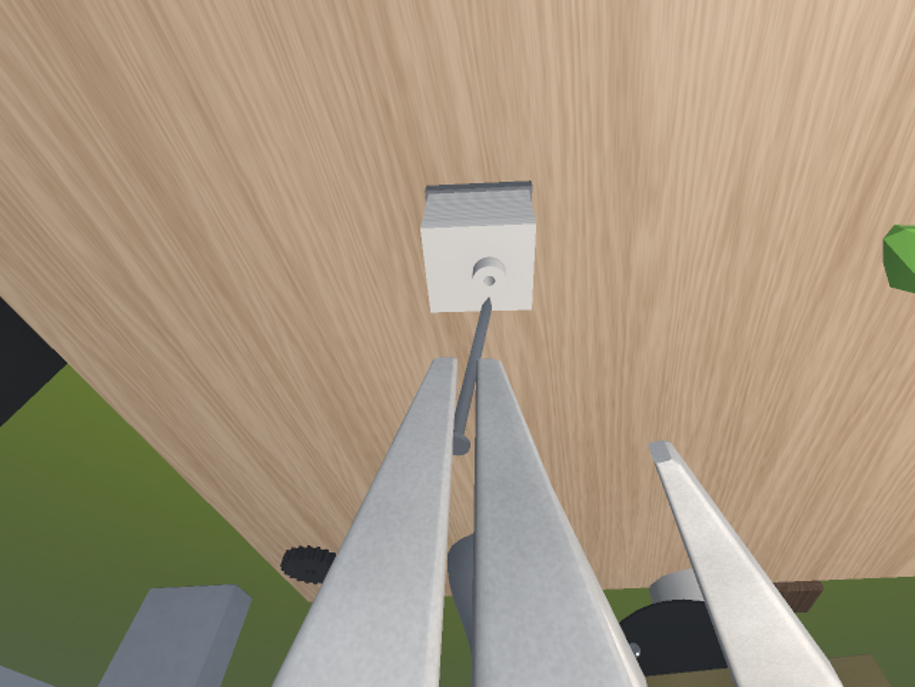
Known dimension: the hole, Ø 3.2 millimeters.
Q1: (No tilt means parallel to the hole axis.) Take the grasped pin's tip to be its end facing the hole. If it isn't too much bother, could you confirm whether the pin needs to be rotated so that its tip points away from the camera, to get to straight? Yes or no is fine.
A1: Yes
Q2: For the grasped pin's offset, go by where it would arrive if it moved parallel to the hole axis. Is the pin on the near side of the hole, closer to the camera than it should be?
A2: No
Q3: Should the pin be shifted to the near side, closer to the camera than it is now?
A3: Yes
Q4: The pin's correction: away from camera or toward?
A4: Toward the camera.
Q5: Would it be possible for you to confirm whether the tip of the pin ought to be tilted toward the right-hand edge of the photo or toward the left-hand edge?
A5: It ought to be tilted toward the left-hand edge.
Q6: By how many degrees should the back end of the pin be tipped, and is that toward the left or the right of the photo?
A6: 9°, toward the right.
